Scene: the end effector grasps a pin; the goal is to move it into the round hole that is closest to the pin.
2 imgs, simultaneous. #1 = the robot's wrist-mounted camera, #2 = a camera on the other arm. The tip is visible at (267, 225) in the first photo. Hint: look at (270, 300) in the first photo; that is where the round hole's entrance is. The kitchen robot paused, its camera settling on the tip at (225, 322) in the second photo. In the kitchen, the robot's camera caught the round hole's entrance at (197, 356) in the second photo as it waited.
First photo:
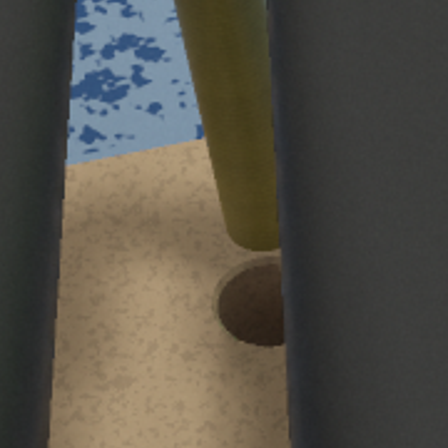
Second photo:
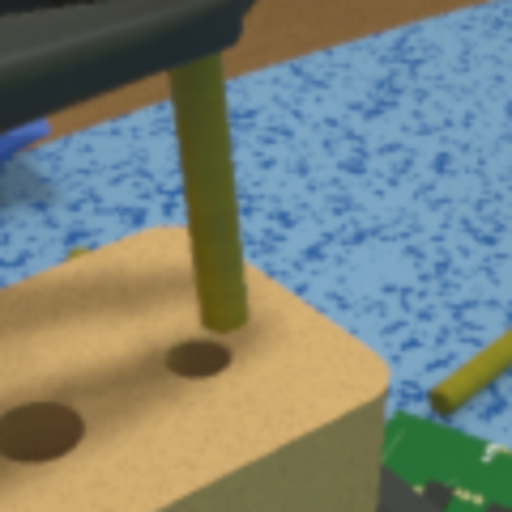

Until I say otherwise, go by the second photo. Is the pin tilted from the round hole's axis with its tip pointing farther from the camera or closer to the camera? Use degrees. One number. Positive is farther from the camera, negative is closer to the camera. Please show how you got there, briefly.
Tip at (225, 322)
30 mm back along its center line: (204, 147)
If it were straight, that would be at (223, 152)
The difference has a component of 5.3 px farther from the camera
At about 3.33 px/mm, that's 5.3 / 3.33 = 1.6 mm
Its rear end leans asin(1.6 / 30) = 3° that way, so its tip points closer to the camera
So: -3

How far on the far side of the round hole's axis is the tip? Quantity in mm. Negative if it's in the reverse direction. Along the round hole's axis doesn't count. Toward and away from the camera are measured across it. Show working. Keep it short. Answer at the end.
The second photo: tip at (225, 322), round hole at (197, 356)
The first photo: tip at (267, 225), round hole at (270, 300)
Let g be the gap along the axis, d the offset away from the second photo's camera, and s the offset to the right in the second photo
s ≈ 4.3 mm
In the second photo it looks 5.1 mm out along the axis: 0.79 g + 0.61 d - 0.01 s = 5.1
In the first photo it looks 0.3 mm across the axis (right is positive): -0.9 d + 0.44 s = 0.3
Solving: g = 5.1 mm, d = 1.8 mm
So: 1.8

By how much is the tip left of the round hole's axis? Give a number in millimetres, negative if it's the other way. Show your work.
Tip at (225, 322), round hole at (197, 356)
Gap along the axis ≈ 5.1 mm
Pushed straight in, it lands at (225, 349)
Its miss has a component of 27.9 px right
Scale that way ≈ 6.47 px/mm
Offset = 27.9 / 6.47 = 4.3 mm
So: -4.3

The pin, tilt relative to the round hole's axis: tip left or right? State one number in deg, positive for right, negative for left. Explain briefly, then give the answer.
Tip at (225, 322)
30 mm back along its center line: (204, 147)
If it were straight, that would be at (223, 152)
The difference has a component of 18.3 px left
At about 7.19 px/mm, that's 18.3 / 7.19 = 2.5 mm
Its rear end leans asin(2.5 / 30) = 5° that way, so its tip points right
So: 5
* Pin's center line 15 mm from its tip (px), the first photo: (244, 115)
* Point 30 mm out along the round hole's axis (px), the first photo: (251, 60)
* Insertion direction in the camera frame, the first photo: [0.07, 0.80, 0.59]
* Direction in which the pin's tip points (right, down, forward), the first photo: [0.15, 0.76, 0.63]
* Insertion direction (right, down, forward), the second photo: [0.02, 0.67, 0.74]
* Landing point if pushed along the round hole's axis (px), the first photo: (270, 262)

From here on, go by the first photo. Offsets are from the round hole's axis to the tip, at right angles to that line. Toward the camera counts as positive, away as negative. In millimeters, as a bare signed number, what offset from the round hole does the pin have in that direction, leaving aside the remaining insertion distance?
-4.7

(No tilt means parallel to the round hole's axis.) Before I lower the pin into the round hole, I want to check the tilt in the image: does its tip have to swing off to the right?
No
